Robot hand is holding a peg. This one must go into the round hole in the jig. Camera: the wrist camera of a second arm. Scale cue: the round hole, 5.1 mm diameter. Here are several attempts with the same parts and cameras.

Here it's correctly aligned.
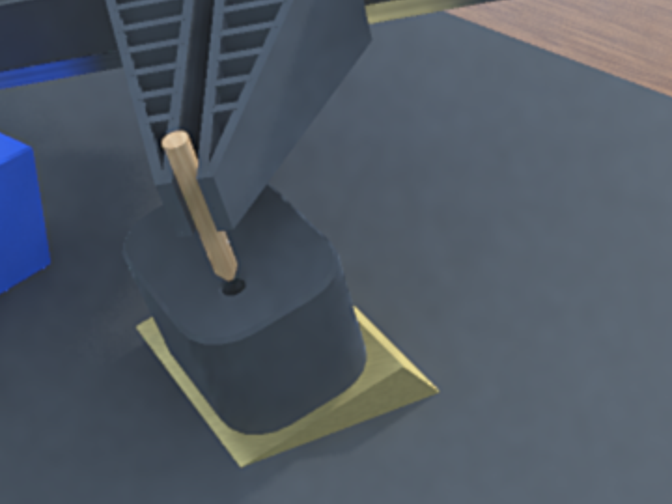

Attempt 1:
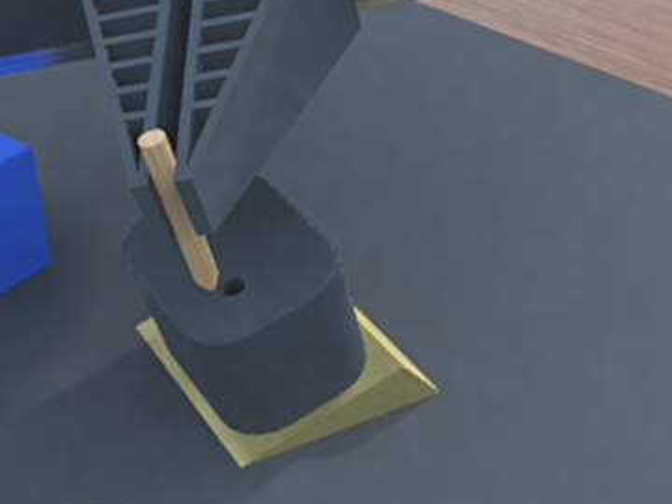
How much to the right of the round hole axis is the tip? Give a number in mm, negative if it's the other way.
-4
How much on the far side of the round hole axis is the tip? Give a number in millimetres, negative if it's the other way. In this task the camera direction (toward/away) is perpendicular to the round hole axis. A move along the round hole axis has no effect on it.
-10
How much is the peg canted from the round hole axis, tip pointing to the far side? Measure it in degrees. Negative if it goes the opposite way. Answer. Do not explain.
-2
